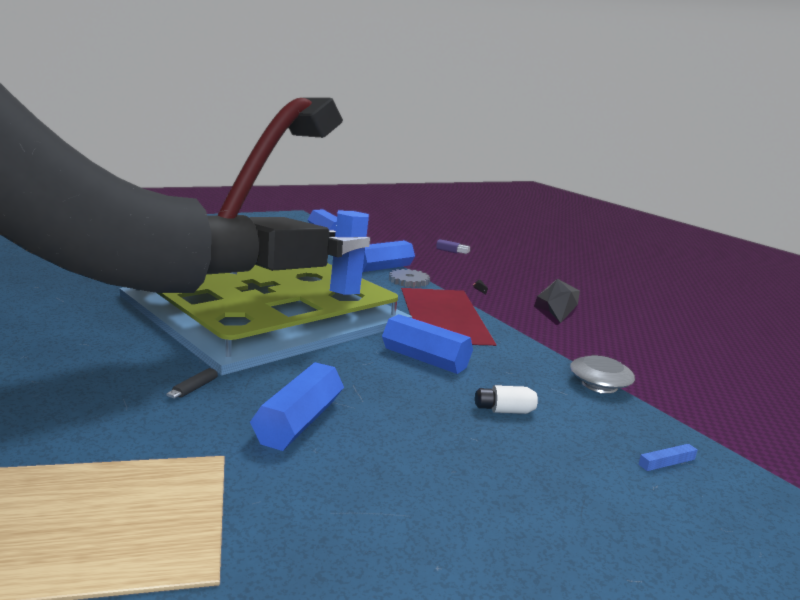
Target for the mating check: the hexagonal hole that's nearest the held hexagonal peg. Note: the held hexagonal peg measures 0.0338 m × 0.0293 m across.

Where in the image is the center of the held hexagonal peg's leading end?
[344, 289]

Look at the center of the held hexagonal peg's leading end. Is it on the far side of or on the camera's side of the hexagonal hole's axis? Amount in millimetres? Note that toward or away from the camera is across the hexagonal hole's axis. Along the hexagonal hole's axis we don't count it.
Hard to tell from this view: somewhere between 4 mm to the camera's side and 9 mm to the far side. I'd look again from closer, or from another side.

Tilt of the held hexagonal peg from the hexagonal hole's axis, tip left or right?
left

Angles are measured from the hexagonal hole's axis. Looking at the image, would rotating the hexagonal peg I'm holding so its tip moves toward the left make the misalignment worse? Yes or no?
Yes

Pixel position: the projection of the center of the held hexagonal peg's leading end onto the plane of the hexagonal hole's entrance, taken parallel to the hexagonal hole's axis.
[344, 295]

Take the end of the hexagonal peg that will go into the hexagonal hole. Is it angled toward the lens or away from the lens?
Toward the lens

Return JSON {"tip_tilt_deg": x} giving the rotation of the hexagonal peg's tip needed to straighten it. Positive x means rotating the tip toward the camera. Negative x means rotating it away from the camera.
{"tip_tilt_deg": -3.7}

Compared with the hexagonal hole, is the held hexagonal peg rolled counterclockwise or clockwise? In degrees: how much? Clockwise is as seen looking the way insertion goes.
counterclockwise, 21.0°

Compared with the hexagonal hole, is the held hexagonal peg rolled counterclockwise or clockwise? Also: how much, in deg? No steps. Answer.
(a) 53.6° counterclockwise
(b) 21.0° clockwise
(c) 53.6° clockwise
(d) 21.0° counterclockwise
d

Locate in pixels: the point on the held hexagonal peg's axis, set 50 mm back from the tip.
[350, 240]

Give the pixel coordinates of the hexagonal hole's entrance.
[346, 295]

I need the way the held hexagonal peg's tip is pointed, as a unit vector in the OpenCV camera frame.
[-0.13, 0.95, 0.27]
